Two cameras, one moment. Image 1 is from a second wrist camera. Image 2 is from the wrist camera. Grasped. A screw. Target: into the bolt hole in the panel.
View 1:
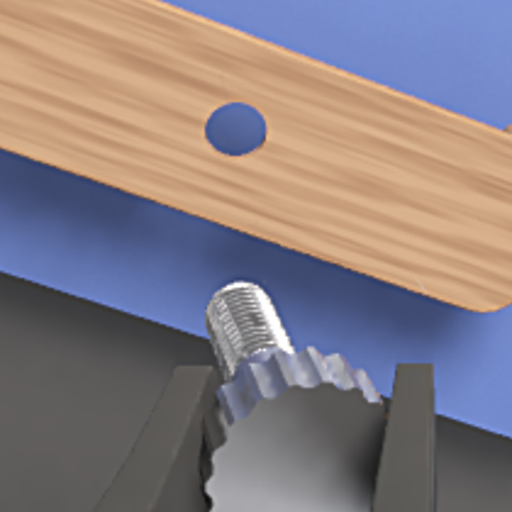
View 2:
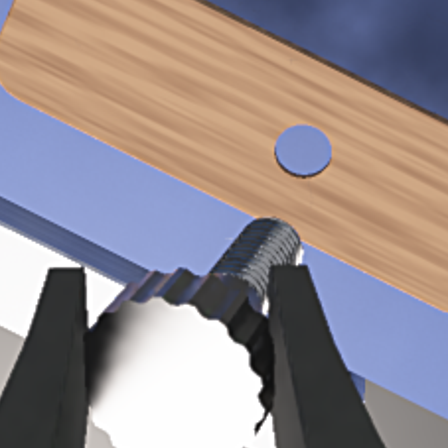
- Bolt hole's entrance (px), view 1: (235, 131)
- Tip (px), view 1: (237, 312)
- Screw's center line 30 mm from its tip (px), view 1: (294, 446)
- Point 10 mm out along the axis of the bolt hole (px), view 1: (235, 157)
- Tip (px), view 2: (271, 245)
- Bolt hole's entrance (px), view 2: (303, 151)
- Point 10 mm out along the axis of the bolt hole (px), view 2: (297, 175)
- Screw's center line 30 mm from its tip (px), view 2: (184, 363)
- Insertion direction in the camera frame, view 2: [0.20, -0.36, 0.91]
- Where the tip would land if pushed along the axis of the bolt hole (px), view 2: (301, 122)
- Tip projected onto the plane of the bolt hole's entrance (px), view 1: (239, 162)
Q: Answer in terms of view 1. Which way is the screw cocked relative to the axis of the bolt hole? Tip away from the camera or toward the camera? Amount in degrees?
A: Away, 0.9 degrees
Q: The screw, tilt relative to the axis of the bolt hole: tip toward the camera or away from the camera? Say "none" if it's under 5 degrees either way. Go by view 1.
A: none
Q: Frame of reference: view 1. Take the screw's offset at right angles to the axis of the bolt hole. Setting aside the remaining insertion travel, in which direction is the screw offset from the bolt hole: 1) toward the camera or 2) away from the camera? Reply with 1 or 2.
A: 2
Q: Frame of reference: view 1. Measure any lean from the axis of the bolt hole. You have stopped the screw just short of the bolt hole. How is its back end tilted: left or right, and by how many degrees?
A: Right, 10.9°
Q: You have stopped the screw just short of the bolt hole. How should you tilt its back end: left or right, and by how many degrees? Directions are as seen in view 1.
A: Left, 10.9°
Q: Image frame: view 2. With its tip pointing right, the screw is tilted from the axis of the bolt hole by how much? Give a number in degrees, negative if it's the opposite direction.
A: 10.7
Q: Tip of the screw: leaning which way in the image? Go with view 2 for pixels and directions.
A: Right
